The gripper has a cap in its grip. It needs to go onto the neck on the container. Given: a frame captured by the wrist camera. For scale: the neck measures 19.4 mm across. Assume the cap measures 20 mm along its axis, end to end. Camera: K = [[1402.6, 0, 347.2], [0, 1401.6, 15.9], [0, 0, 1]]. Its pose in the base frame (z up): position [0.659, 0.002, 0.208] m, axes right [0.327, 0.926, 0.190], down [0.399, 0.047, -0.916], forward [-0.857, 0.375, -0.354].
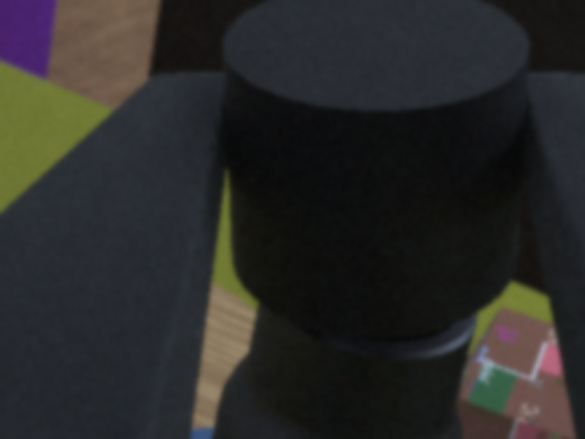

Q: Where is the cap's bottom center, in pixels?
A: (374, 252)

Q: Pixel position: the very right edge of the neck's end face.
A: (478, 314)

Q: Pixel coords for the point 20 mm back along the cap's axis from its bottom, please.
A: (375, 41)

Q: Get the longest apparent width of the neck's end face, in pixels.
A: 218 px

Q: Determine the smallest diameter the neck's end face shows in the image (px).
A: 115 px

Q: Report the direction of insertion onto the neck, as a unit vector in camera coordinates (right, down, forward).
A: [-0.19, 0.92, 0.35]

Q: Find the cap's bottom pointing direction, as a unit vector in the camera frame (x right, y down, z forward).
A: [0.00, 0.92, 0.40]

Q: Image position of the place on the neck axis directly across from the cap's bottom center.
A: (382, 242)

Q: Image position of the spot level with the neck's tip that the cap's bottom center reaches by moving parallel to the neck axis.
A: (363, 300)

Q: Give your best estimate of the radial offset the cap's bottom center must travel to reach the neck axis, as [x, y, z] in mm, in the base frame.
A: [-1.6, 1.4, 0.0]

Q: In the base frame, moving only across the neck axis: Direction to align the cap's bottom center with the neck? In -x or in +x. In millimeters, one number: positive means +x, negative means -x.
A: -2

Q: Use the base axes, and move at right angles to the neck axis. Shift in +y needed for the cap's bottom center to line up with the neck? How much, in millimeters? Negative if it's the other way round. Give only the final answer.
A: 1

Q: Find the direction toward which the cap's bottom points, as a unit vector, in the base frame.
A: [0.02, 0.19, -0.98]

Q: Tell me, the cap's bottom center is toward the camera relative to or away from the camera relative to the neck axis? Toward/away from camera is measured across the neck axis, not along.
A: toward

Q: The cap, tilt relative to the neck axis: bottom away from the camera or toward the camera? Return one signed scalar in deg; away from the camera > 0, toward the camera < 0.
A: 4

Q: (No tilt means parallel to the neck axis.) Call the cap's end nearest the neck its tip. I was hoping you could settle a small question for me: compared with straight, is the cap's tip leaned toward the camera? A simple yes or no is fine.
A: No

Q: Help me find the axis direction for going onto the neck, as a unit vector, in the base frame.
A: [0.00, 0.00, -1.00]
